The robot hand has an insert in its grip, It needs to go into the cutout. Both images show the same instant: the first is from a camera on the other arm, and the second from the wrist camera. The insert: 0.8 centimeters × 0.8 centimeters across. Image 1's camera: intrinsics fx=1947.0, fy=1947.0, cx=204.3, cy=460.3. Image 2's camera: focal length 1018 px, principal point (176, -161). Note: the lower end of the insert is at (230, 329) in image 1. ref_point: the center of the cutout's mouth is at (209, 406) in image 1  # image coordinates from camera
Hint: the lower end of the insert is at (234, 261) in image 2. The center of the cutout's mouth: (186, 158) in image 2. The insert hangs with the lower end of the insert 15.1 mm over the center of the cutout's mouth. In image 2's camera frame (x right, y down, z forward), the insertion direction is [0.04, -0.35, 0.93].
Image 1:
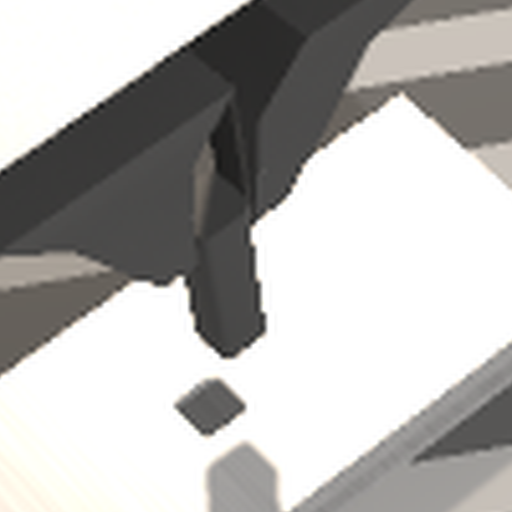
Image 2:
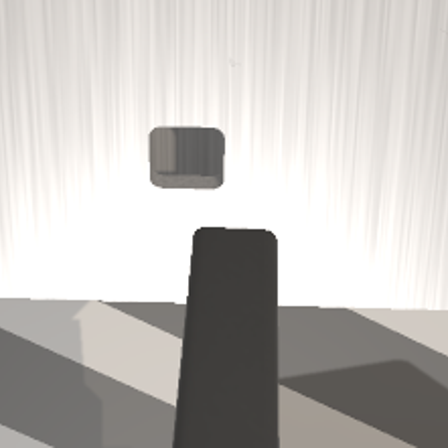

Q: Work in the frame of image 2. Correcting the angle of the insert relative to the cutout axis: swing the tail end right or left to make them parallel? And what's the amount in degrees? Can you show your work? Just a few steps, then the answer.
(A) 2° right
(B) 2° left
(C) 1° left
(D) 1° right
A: Tip at (234, 261)
10 mm back along its center line: (231, 347)
If it were straight, that would be at (236, 347)
The difference has a component of 5.2 px left
At about 11.66 px/mm, that's 5.2 / 11.66 = 0.4 mm
Its tail end leans asin(0.4 / 10) = 2° that way, so its tip points right
So: A
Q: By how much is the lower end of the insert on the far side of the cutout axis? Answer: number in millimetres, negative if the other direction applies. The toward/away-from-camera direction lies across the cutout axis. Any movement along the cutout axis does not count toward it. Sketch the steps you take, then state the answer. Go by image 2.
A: Image 2: tip at (234, 261), cutout at (186, 158)
Image 1: tip at (230, 329), cutout at (209, 406)
Let g be the gap along the axis, d the offset away from image 2's camera, and s the offset to the right in image 2
s ≈ 5.1 mm
In image 2 it looks 9.1 mm out along the axis: 0.62 g + 0.79 d - 0.03 s = 9.1
In image 1 it looks 10.0 mm out along the axis: 0.51 g - 0.73 d + 0.45 s = 10.0
Solving: g = 15.0 mm, d = -0.1 mm
So: -0.1
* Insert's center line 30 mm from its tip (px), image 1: (208, 206)
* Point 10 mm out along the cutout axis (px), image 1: (205, 369)
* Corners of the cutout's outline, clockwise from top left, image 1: (170, 403), (214, 371), (250, 408), (205, 441)
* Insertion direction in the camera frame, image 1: [0.07, 0.48, 0.87]
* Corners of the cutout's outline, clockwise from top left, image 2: (148, 126), (224, 127), (224, 189), (149, 188)
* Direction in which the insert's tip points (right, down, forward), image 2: [0.09, -0.36, 0.93]
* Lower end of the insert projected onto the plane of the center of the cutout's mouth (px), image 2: (233, 158)
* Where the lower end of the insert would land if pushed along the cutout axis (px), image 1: (236, 385)
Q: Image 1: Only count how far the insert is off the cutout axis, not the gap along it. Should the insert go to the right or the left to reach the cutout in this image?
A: The left
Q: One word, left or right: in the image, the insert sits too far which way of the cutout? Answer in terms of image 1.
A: right
